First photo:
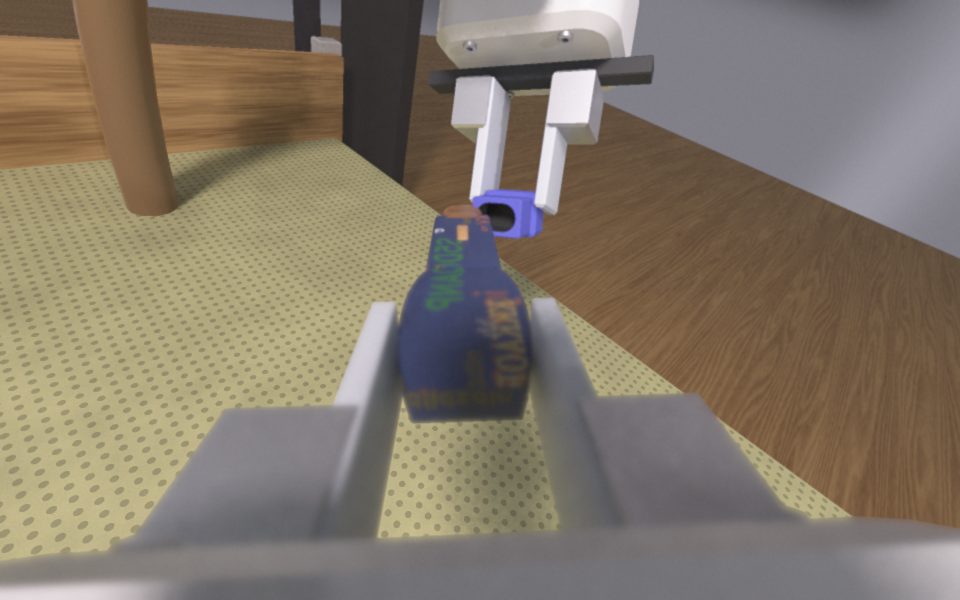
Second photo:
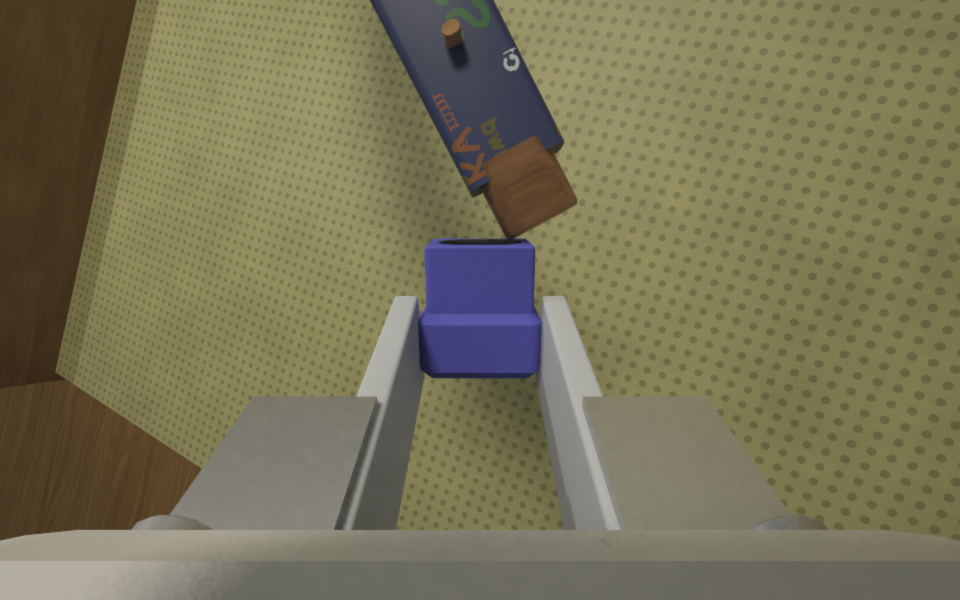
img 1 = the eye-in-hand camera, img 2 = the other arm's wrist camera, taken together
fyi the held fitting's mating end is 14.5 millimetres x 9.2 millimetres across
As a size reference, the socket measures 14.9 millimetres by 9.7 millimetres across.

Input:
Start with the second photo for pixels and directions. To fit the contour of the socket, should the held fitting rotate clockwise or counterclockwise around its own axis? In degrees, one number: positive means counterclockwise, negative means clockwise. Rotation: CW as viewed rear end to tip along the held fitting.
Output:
0

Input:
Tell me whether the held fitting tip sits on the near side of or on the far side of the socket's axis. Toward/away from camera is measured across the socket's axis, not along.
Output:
far side

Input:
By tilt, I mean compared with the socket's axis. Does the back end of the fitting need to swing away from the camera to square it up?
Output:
No

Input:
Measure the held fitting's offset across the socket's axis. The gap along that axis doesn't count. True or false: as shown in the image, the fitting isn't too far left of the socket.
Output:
True

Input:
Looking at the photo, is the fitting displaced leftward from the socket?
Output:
No

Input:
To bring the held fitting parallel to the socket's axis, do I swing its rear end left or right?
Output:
right

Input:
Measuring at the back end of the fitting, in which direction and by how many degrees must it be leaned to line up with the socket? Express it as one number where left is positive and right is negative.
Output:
-28°
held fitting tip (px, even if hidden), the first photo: (462, 217)
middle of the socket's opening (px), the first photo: (495, 217)
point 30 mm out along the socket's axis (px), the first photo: (454, 227)
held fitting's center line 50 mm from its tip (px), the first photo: (463, 274)
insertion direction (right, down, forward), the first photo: [0.43, -0.27, 0.86]
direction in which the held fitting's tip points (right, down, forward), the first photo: [-0.04, -0.46, 0.88]
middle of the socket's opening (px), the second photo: (480, 241)
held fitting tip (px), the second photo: (542, 222)
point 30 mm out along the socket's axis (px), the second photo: (480, 59)
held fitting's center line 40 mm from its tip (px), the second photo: (439, 19)
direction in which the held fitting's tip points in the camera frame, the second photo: [0.46, 0.88, 0.05]
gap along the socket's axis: 3.5 mm
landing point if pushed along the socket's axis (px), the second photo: (542, 241)
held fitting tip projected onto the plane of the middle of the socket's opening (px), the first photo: (466, 216)
